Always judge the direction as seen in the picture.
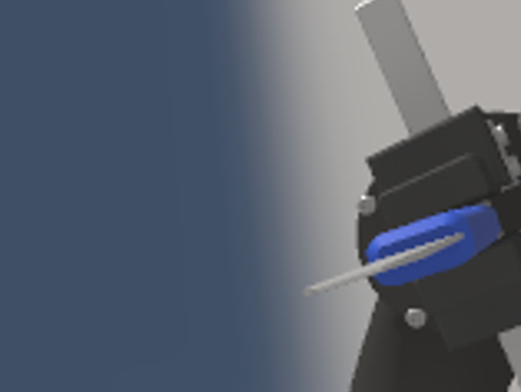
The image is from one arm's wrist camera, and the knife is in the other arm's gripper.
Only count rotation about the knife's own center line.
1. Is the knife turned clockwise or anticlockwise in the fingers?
clockwise

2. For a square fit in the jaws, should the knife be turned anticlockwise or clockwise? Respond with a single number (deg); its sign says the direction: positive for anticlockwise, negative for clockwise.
5
